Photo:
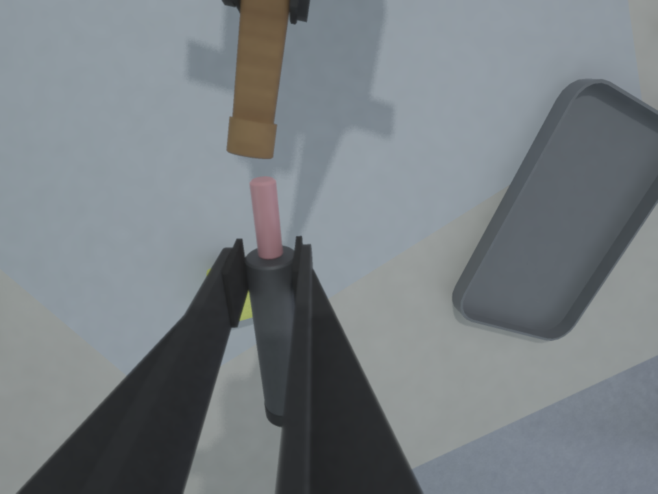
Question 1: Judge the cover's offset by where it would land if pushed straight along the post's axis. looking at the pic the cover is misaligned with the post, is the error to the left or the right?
to the left
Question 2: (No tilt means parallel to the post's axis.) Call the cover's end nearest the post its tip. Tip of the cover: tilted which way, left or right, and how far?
13° to the left
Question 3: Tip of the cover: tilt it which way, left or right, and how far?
13° to the right
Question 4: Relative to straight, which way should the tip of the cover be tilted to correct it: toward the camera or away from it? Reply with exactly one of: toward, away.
away
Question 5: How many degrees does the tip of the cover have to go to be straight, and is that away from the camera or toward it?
6°, away from the camera
